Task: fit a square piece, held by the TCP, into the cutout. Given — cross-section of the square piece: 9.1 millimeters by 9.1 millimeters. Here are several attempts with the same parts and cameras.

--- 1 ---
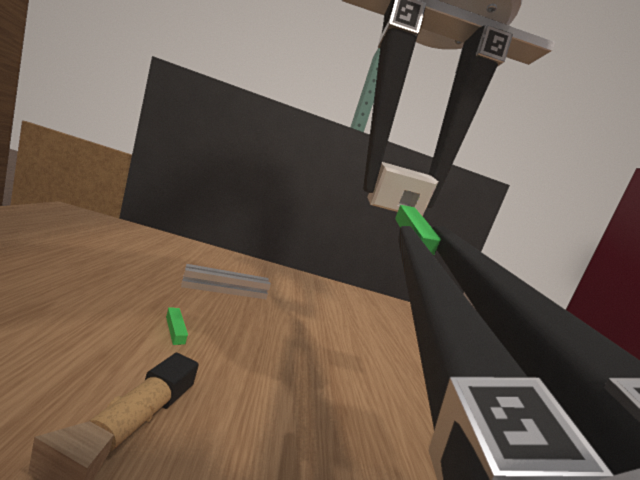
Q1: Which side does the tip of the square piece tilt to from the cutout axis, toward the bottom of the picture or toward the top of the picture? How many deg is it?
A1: 0 degrees

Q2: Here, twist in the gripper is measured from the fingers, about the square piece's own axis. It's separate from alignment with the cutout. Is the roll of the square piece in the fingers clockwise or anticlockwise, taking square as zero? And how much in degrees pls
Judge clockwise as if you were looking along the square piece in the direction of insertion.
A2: 11 degrees clockwise

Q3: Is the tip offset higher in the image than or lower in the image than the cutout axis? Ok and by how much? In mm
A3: 4.0 mm lower

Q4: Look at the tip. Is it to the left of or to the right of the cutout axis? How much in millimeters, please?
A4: 5.1 mm left

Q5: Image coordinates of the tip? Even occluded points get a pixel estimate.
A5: x=404, y=212

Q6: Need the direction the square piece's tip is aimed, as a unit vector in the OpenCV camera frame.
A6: [0.01, -0.45, 0.89]

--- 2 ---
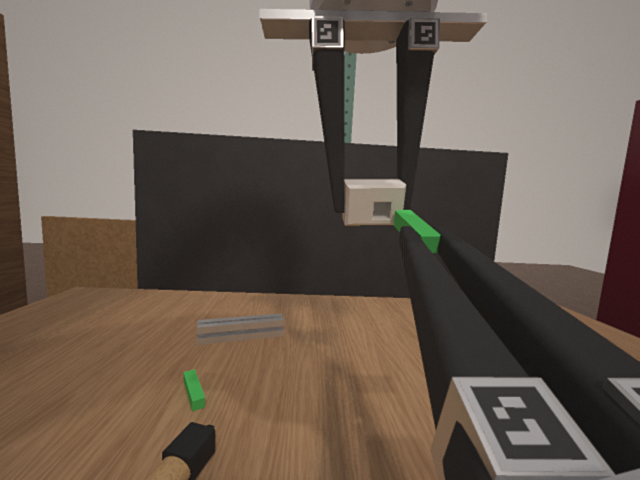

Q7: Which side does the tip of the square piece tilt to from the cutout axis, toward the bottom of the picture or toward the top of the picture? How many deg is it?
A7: 2 degrees down

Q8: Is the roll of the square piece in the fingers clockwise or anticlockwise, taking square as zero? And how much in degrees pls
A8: 0 degrees

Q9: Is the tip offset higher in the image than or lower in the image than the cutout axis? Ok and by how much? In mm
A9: 3.8 mm lower

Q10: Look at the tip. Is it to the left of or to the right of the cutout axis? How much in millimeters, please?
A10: 11.5 mm right

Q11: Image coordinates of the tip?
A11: x=401, y=217

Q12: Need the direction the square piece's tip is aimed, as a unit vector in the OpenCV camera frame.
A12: [-0.04, -0.37, 0.93]

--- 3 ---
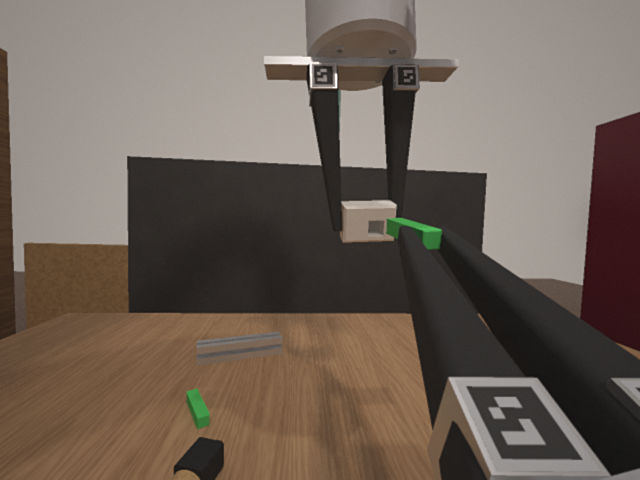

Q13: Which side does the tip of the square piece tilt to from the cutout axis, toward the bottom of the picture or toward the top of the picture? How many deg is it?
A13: 7 degrees down

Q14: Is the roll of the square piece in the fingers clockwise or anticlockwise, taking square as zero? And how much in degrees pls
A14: 1 degree anticlockwise

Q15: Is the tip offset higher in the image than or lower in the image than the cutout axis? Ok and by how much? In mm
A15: 6.8 mm higher

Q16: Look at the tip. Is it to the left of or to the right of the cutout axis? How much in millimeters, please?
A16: 5.3 mm right

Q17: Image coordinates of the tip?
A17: x=393, y=225

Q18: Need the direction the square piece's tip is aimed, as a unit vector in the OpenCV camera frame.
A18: [-0.18, -0.20, 0.96]

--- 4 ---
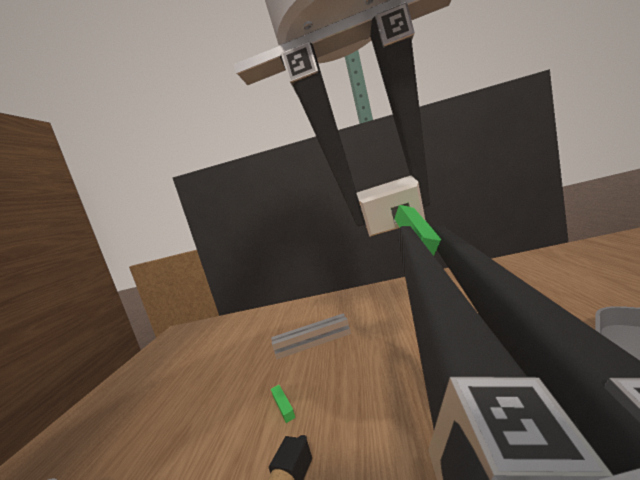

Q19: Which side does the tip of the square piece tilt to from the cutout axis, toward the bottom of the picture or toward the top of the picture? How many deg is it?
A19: 0 degrees

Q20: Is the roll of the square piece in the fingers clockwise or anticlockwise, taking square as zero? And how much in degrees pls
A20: 12 degrees clockwise

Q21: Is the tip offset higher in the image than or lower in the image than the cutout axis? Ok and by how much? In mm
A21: 0.3 mm higher

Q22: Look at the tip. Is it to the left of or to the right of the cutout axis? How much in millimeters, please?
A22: 1.4 mm right

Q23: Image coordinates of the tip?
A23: x=403, y=213

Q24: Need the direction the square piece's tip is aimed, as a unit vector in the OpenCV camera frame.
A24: [-0.01, -0.45, 0.89]

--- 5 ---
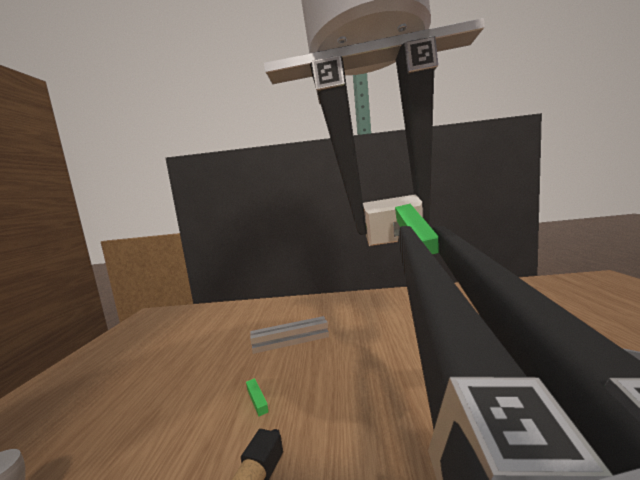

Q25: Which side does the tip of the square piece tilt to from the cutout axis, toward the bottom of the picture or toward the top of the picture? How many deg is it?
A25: 2 degrees up

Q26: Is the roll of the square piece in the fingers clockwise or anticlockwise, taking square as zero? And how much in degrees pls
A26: 13 degrees anticlockwise

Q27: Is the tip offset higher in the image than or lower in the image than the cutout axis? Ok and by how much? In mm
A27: 13.5 mm higher

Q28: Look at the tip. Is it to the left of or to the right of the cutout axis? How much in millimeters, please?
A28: 2.8 mm left

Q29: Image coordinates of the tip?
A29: x=403, y=211

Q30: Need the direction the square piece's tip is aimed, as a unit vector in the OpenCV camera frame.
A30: [-0.02, -0.47, 0.88]

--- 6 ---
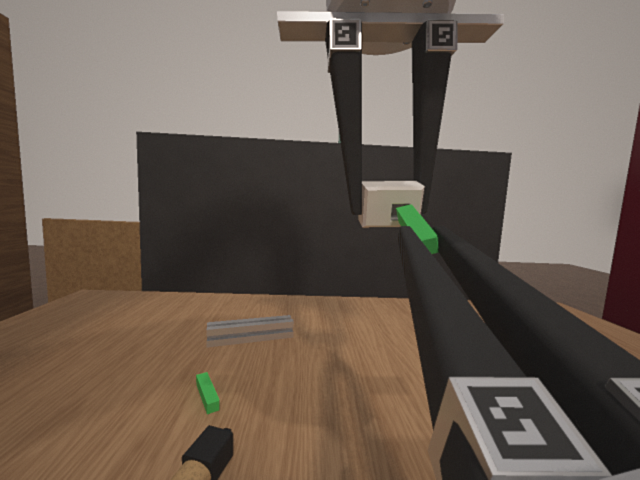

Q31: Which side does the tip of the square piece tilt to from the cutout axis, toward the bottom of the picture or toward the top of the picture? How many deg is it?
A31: 3 degrees up

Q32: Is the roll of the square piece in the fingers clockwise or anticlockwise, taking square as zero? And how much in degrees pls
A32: 15 degrees anticlockwise

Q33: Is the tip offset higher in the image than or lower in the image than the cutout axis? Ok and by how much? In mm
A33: 0.1 mm lower

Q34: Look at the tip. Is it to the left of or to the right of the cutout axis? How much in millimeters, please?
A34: 2.6 mm right

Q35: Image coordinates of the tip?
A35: x=404, y=212

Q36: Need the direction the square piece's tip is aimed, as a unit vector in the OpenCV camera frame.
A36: [0.01, -0.45, 0.89]

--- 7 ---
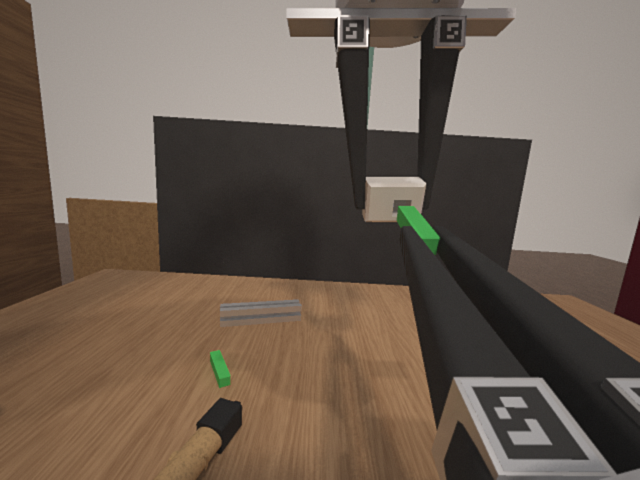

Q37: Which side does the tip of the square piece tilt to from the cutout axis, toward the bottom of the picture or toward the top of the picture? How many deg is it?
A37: 0 degrees

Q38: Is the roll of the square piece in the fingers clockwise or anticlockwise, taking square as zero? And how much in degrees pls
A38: 0 degrees

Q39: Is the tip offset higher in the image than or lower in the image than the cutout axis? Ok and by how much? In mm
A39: 0.0 mm

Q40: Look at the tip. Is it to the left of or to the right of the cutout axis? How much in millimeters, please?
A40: 0.0 mm

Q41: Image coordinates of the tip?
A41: x=404, y=212

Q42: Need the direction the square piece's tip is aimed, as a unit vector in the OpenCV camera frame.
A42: [0.01, -0.45, 0.89]

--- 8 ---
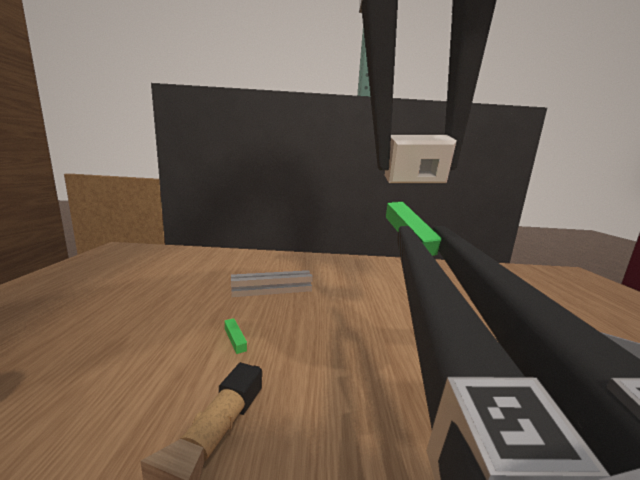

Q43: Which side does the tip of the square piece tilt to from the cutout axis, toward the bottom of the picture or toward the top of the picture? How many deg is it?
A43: 0 degrees

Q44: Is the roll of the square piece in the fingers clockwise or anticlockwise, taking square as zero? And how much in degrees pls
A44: 0 degrees

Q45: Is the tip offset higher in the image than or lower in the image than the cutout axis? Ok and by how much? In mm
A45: 20.7 mm lower

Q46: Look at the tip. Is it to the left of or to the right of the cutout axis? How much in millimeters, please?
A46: 19.9 mm left

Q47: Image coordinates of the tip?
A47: x=393, y=209

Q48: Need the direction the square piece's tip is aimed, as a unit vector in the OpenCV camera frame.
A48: [-0.19, -0.52, 0.83]
